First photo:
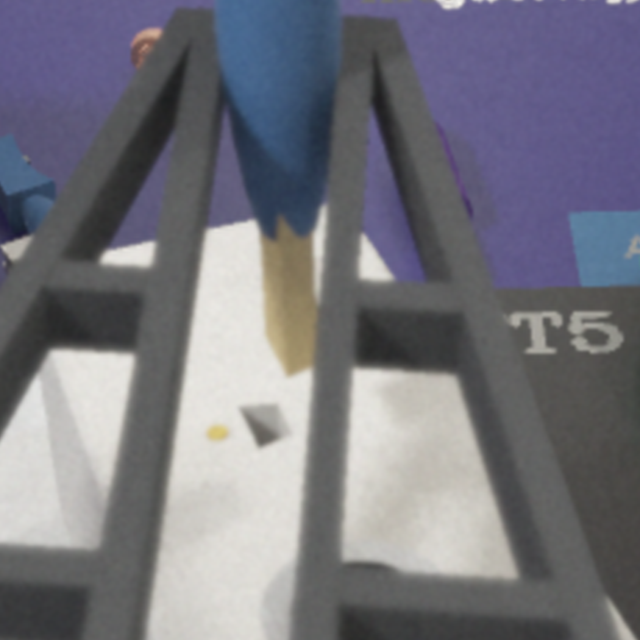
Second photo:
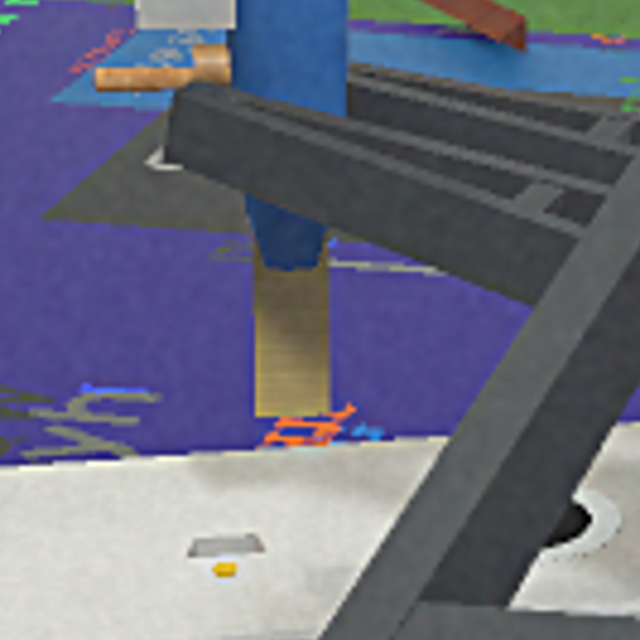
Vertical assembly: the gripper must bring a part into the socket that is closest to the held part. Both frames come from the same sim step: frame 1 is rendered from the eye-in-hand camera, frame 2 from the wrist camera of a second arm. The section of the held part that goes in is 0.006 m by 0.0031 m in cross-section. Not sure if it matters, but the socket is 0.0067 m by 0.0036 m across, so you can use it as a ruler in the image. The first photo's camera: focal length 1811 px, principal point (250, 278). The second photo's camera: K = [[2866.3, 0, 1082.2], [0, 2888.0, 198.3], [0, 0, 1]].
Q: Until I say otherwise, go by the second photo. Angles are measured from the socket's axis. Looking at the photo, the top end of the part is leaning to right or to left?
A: right
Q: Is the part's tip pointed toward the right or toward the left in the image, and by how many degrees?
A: Toward the left, 2°
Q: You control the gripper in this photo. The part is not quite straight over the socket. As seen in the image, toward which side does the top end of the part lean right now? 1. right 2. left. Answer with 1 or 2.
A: 1
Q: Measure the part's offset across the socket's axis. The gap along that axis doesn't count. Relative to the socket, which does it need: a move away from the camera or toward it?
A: toward
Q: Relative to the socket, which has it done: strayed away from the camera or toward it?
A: away
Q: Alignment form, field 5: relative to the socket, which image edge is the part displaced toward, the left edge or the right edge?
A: Right edge
